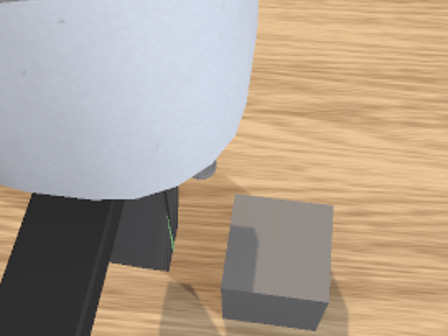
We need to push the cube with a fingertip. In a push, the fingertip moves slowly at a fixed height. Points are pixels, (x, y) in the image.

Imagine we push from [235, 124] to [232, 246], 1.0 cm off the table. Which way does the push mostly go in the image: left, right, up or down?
down

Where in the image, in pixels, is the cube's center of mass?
[276, 263]

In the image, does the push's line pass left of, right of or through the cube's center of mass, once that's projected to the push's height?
Left of it

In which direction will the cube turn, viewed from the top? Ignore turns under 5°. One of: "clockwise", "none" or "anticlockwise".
anticlockwise
